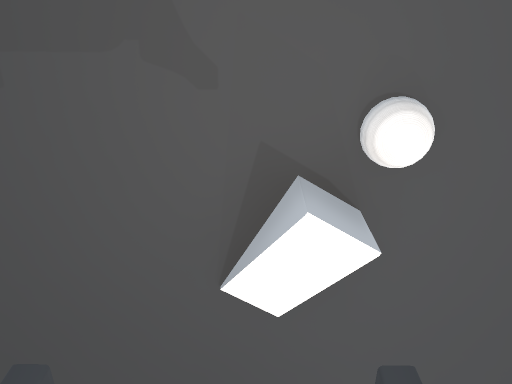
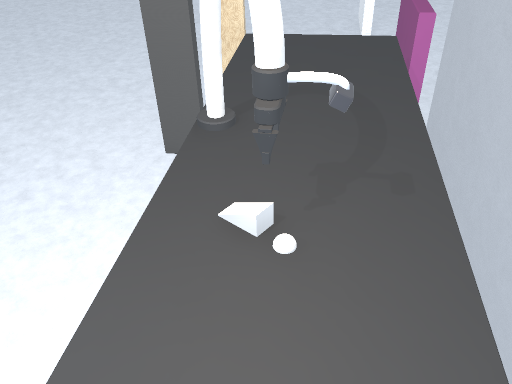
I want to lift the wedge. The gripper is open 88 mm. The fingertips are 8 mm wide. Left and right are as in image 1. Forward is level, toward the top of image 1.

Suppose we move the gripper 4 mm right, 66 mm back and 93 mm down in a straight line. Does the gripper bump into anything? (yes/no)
no
